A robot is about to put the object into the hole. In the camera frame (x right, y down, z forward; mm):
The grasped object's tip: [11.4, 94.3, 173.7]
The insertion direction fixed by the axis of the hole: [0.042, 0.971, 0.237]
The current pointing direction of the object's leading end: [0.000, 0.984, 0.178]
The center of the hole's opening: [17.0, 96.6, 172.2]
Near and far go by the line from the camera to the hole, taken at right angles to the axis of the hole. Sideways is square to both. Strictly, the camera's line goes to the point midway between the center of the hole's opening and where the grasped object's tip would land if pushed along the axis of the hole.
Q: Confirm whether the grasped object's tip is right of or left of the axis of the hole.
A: left
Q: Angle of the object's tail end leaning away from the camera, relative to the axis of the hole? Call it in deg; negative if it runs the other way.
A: +4
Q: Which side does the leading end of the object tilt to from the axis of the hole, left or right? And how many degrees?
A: 2° left
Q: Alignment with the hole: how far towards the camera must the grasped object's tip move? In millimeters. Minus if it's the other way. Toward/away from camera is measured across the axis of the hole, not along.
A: +2
